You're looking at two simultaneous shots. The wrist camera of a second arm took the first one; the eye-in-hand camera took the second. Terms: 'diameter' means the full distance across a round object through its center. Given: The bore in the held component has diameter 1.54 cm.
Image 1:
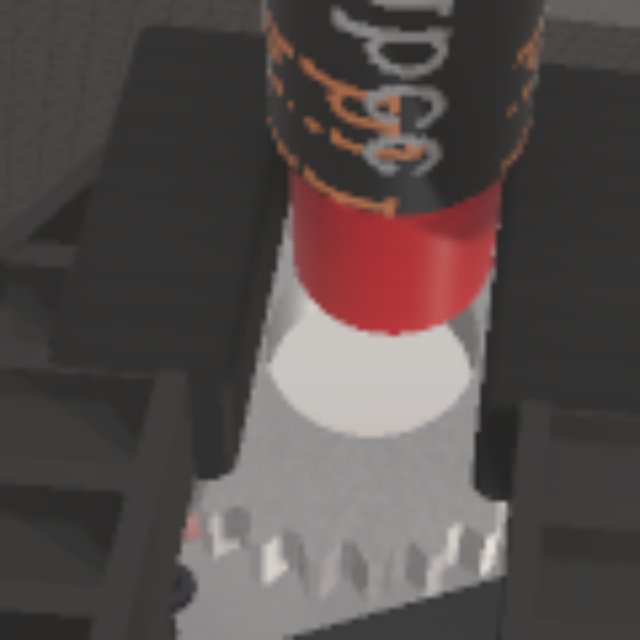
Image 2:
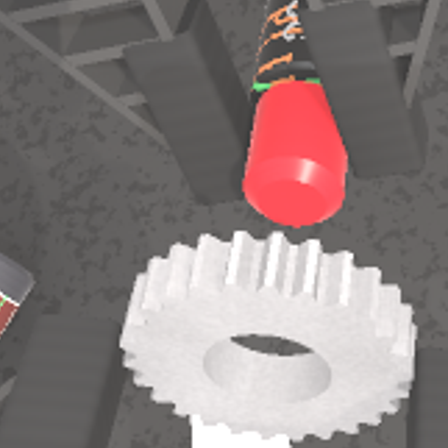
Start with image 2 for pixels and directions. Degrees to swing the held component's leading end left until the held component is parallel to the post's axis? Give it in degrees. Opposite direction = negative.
+0.8
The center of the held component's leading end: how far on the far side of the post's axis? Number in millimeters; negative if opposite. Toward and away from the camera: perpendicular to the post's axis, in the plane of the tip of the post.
+3
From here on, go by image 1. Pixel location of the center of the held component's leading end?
[373, 340]
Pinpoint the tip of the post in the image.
[393, 261]
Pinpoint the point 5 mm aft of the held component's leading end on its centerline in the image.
[371, 371]
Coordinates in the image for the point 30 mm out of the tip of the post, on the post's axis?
[383, 455]
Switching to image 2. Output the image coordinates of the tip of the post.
[291, 203]
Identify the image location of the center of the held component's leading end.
[275, 321]
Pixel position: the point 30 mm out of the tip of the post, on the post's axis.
[264, 402]
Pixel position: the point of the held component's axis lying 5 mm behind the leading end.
[269, 355]
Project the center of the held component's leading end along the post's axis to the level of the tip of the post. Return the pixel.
[289, 219]
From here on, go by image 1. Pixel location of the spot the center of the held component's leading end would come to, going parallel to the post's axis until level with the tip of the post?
[377, 223]
